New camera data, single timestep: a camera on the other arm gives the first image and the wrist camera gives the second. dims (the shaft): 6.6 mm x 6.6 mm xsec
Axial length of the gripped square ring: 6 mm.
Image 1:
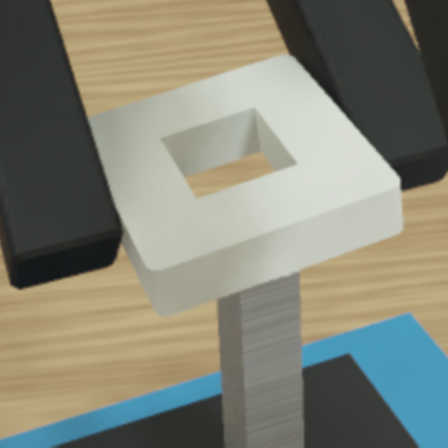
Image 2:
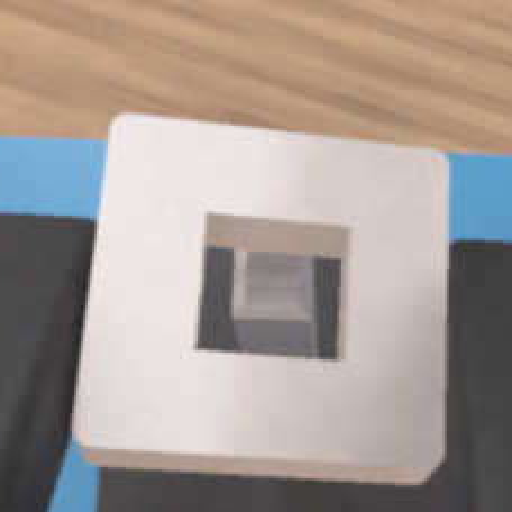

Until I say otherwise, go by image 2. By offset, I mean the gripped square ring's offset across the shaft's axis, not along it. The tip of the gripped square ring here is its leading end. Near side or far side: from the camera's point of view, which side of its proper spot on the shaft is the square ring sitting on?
Near side

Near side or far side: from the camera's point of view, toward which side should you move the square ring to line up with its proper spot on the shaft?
Far side

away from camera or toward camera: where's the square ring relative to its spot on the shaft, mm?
toward camera, 4.6 mm

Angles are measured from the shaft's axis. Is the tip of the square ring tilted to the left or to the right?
The tip is tilted to the left.

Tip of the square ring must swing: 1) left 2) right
2

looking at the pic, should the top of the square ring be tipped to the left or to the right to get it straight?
left

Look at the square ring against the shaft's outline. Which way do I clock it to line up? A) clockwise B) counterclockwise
B

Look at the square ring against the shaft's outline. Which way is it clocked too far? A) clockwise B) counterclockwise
A

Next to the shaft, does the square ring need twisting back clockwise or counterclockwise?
counterclockwise
